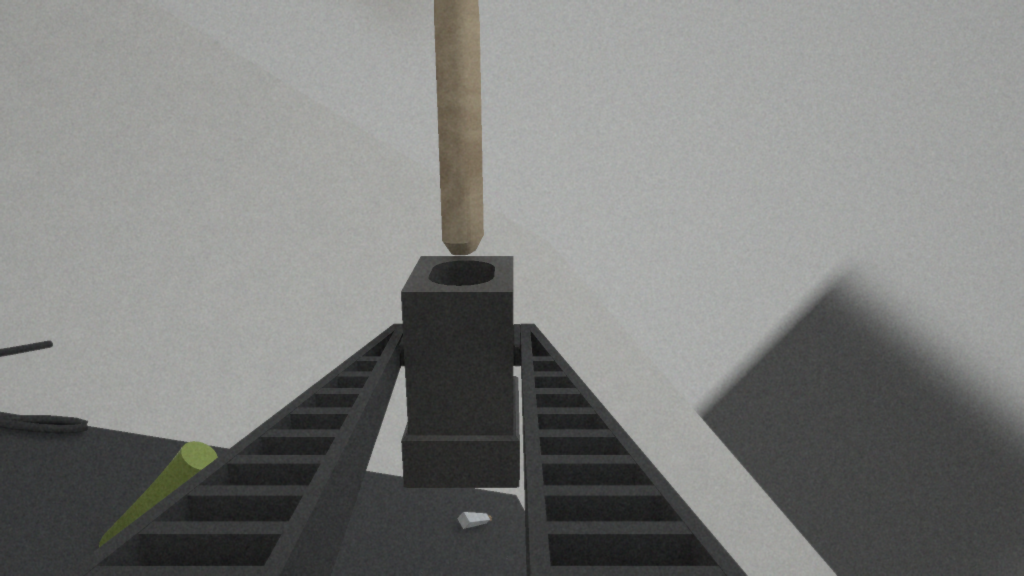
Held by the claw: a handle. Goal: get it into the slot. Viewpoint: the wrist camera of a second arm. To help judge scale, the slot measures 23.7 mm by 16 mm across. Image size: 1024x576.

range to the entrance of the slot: 16.1 cm
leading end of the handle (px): (463, 251)
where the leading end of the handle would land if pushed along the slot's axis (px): (463, 252)
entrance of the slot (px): (462, 272)

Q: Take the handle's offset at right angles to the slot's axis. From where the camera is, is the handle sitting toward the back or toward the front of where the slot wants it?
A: back

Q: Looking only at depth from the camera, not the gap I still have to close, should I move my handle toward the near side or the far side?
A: Toward the near side.

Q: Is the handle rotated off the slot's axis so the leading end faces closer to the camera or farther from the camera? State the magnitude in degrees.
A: closer, 1 degree
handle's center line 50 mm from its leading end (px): (458, 63)

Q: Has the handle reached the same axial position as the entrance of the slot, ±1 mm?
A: yes

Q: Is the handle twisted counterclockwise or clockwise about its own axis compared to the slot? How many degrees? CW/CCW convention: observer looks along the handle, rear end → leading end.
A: clockwise, 17 degrees
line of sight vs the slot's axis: 75 degrees

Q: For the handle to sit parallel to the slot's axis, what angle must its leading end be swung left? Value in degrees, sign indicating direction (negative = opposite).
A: 0

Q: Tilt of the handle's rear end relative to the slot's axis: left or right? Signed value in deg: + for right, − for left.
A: 0

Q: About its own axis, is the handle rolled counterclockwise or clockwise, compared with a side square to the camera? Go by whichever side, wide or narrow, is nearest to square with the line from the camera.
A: clockwise
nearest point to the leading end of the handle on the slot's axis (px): (462, 271)
